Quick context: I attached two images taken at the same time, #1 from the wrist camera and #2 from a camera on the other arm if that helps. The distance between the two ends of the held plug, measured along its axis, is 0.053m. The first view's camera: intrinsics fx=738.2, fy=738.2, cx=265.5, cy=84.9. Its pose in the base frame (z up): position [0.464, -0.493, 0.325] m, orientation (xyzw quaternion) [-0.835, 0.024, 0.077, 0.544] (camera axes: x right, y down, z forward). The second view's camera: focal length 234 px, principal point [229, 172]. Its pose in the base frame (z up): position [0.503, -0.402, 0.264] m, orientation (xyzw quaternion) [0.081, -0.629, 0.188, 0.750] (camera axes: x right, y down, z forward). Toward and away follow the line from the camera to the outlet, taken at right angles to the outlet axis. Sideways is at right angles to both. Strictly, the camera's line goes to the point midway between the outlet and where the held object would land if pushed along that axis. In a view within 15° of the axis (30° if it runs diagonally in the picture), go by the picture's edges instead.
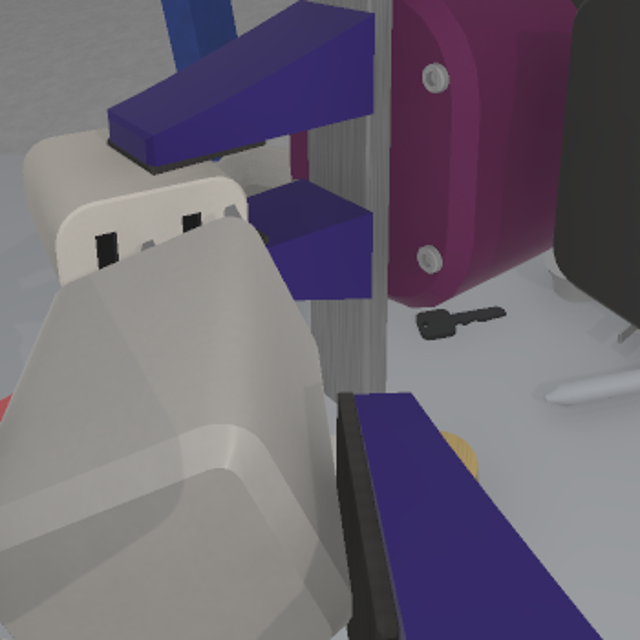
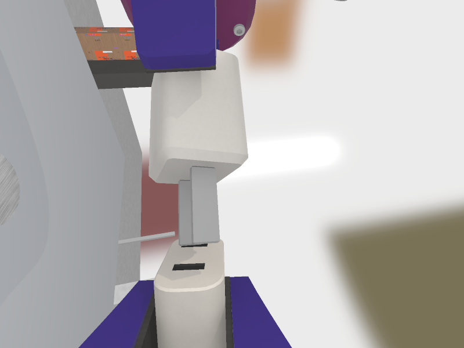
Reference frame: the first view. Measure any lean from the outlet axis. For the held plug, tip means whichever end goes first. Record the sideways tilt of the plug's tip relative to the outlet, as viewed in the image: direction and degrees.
Right, 22.2°
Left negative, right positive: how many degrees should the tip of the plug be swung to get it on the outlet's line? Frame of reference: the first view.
-22.2°
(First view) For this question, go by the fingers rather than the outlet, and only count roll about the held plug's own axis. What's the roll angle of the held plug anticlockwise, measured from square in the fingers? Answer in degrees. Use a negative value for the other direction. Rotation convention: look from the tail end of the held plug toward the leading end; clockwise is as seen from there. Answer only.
23.9
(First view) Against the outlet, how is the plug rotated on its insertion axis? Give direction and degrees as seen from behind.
Anticlockwise 23.7°
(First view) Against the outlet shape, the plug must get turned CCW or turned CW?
CW
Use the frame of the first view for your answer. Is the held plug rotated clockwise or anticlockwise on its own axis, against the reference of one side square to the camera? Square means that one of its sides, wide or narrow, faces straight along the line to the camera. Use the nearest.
anticlockwise
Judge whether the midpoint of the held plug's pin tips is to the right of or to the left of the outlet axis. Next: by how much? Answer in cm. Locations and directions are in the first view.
right, 0.58 cm
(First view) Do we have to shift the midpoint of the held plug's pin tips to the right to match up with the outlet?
no
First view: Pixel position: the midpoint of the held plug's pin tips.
[198, 240]
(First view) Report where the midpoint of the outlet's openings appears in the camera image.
[151, 248]
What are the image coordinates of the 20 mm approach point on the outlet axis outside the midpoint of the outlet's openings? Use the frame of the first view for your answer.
[201, 317]
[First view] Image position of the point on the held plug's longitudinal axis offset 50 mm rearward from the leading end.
[157, 572]
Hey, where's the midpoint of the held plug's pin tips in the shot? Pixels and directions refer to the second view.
[197, 244]
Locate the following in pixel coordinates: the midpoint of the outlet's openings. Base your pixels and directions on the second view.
[192, 254]
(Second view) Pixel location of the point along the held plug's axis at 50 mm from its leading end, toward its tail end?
[192, 78]
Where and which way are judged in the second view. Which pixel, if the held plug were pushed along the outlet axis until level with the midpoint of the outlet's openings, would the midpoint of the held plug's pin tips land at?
[198, 264]
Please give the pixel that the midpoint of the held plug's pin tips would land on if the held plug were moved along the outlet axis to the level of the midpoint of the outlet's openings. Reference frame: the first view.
[185, 225]
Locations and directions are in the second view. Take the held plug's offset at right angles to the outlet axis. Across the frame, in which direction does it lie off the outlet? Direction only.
right
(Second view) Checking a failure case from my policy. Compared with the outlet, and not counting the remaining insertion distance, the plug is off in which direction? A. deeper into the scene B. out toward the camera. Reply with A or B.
B
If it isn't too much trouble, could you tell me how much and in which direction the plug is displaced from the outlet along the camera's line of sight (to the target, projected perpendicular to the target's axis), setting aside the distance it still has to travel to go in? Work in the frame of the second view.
5.6 mm toward the camera
